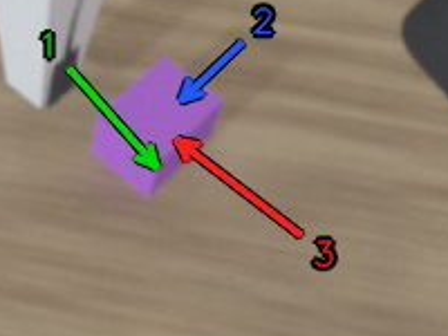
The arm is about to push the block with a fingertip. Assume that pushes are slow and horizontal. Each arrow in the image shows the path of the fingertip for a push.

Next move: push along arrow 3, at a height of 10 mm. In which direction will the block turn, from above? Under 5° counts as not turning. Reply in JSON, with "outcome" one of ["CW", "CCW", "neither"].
{"outcome": "neither"}
